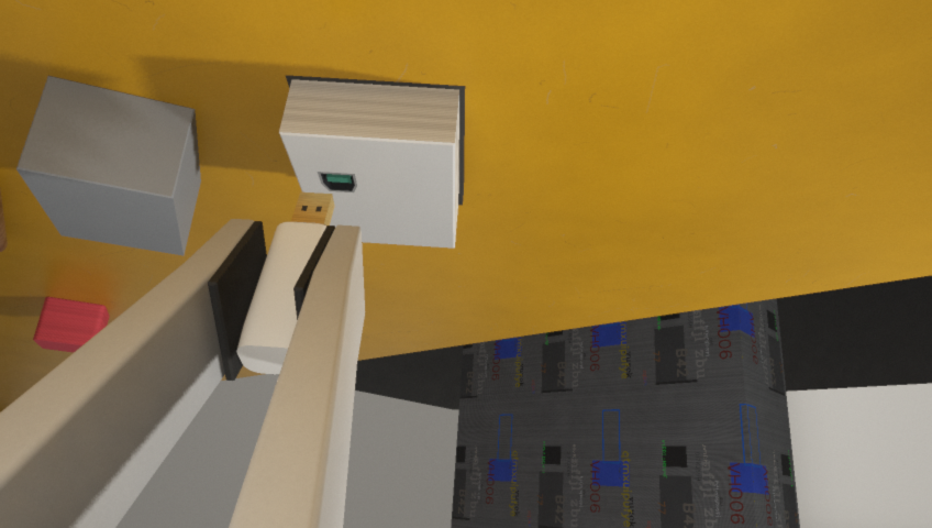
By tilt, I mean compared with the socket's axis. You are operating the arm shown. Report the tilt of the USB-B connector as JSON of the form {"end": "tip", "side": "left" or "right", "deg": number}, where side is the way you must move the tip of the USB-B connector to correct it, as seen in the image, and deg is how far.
{"end": "tip", "side": "left", "deg": 4}
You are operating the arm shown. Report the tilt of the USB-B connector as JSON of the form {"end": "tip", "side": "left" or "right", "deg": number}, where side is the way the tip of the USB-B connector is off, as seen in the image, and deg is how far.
{"end": "tip", "side": "right", "deg": 4}
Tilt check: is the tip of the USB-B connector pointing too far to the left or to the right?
right
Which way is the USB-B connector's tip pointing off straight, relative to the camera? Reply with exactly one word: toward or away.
away
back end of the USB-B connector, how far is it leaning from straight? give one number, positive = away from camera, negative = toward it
-12°
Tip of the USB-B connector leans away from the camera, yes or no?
Yes
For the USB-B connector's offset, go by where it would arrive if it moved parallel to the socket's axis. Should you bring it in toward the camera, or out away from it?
Out away from it
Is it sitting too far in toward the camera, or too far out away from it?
Too far in toward the camera
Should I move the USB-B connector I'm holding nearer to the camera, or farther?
I should move it farther.
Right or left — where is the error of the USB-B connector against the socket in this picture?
Left
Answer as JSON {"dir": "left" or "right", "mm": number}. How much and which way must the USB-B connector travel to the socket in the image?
{"dir": "right", "mm": 4.0}
